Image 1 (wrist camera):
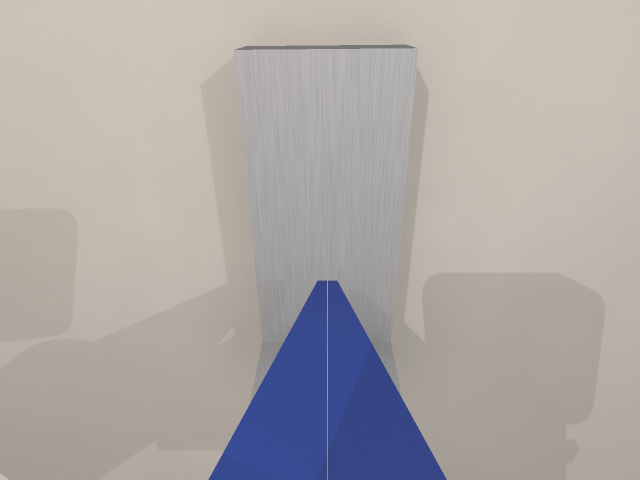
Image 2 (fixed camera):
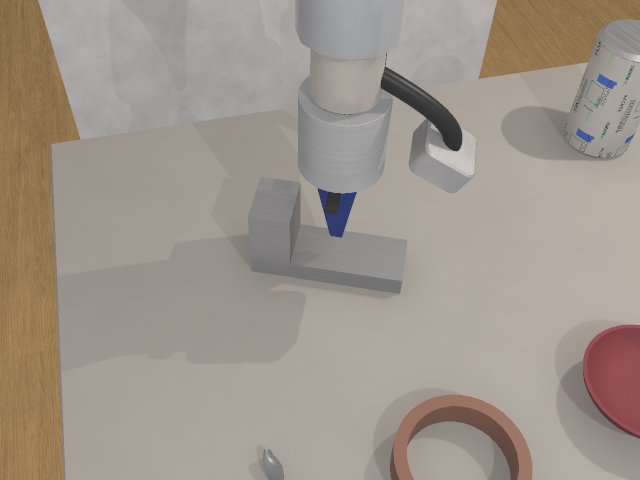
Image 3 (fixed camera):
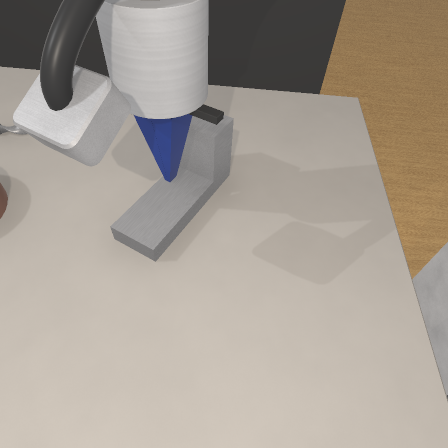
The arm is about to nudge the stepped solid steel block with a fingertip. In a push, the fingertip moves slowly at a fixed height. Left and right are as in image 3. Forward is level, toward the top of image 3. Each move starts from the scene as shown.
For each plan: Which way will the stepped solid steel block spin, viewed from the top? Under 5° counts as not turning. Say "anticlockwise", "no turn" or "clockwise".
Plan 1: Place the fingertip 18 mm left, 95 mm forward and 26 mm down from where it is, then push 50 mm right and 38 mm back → clockwise
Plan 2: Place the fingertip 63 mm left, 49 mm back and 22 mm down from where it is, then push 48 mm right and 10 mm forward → anticlockwise
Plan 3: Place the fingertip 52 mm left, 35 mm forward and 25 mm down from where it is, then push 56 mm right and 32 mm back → anticlockwise
